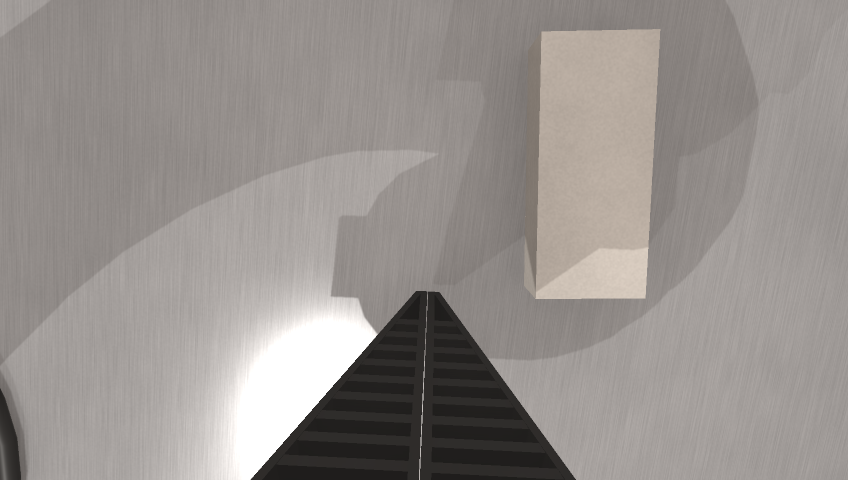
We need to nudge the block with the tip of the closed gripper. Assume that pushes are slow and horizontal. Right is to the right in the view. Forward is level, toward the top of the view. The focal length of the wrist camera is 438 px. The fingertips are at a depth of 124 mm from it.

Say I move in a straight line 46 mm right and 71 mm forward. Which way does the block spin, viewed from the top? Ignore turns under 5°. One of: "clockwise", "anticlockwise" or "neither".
clockwise

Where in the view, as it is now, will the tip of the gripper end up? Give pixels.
(605, 41)

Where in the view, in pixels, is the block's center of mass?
(585, 170)

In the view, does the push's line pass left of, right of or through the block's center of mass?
Left of it

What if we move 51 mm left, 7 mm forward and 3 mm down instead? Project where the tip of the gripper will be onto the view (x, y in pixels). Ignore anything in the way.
(249, 279)
